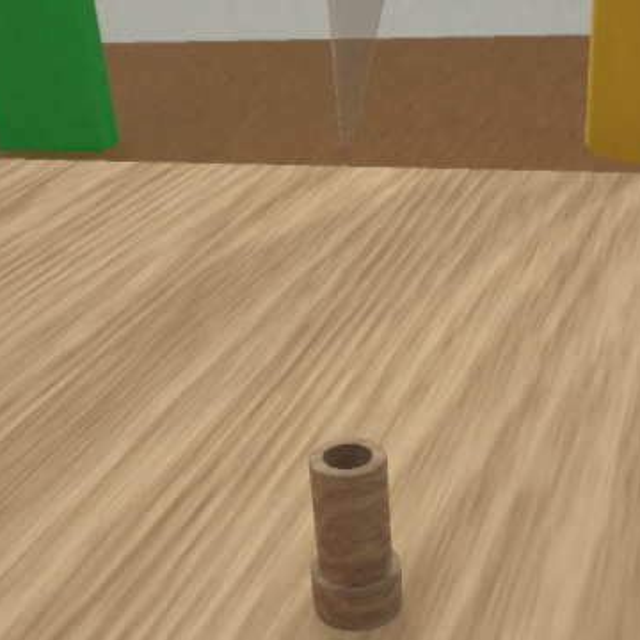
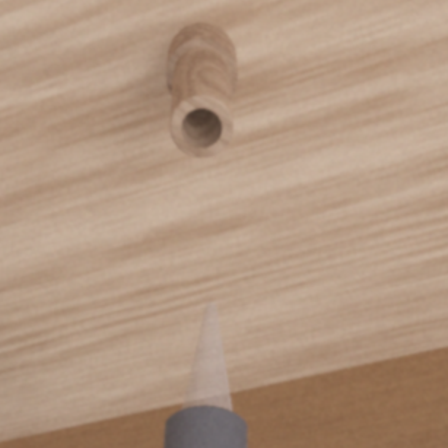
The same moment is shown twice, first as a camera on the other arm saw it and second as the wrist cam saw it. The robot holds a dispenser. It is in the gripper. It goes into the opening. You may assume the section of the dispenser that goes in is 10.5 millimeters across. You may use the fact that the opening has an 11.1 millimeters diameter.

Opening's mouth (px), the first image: (347, 456)
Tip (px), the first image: (346, 144)
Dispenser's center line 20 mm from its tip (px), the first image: (353, 30)
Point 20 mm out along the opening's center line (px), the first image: (341, 373)
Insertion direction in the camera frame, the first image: [0.07, 0.83, 0.55]
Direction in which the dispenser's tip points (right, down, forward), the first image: [-0.05, 0.75, 0.66]
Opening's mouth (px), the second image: (201, 128)
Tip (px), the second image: (211, 304)
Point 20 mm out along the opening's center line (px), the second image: (201, 169)
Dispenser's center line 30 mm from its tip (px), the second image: (206, 430)
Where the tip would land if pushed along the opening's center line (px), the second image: (209, 140)
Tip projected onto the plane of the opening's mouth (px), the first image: (365, 455)
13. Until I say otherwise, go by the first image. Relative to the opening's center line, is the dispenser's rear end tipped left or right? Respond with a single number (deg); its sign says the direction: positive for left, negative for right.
-7
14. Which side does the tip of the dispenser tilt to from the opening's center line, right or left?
Left
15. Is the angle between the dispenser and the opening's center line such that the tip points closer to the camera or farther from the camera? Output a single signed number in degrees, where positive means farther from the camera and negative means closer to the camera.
8
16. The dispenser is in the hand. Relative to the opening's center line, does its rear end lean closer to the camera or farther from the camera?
Closer
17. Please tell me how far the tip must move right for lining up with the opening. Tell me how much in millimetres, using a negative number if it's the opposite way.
-4.0
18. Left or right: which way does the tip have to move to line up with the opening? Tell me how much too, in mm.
Left, 4.0 mm
